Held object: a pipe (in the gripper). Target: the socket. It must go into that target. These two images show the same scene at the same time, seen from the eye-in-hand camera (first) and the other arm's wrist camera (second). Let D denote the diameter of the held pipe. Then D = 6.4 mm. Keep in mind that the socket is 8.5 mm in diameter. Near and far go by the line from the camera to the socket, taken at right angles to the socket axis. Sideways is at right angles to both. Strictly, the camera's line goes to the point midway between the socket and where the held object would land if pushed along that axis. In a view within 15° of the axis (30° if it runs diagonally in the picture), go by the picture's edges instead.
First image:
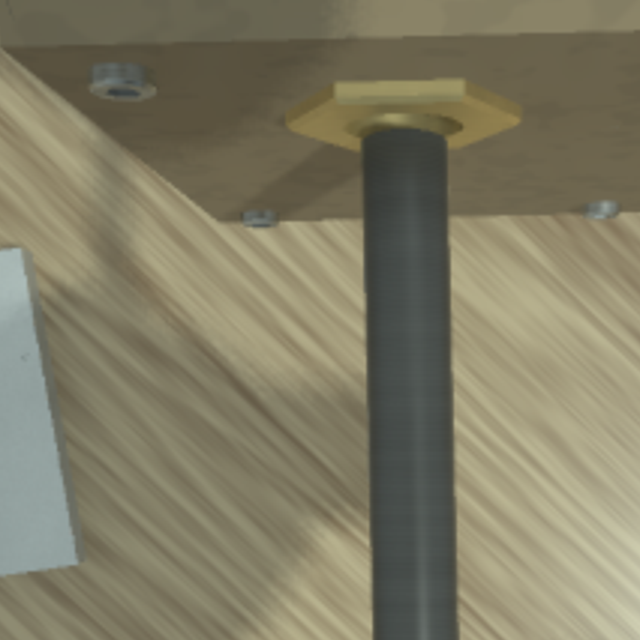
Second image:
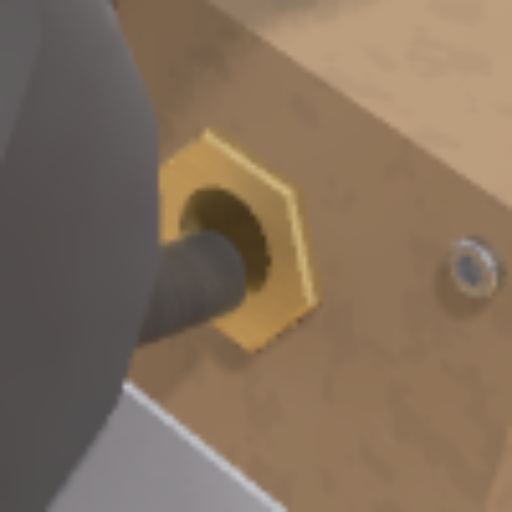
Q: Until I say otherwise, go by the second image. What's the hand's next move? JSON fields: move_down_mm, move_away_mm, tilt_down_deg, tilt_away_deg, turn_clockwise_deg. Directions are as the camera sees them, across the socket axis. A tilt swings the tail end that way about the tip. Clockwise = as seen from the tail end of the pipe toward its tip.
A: {"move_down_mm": -1.5, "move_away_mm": -2.0, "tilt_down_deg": 4, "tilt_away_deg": 4, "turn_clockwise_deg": 0}

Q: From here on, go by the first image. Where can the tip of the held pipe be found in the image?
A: (404, 143)

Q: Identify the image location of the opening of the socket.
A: (403, 128)

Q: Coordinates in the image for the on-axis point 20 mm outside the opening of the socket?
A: (411, 409)

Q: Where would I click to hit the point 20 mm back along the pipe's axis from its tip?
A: (410, 414)

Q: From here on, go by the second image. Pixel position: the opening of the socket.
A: (224, 243)

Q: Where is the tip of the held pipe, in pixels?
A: (212, 273)

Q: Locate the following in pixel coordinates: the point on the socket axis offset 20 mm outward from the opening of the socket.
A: (31, 334)

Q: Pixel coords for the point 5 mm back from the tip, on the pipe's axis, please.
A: (167, 289)

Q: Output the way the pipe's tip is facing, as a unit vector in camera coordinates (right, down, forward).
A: [0.76, -0.14, 0.64]

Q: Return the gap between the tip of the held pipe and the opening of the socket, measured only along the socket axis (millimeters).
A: 0.5 mm

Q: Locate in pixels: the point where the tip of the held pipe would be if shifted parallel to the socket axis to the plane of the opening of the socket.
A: (216, 271)

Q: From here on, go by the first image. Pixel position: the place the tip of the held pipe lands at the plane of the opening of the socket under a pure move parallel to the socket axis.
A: (403, 136)
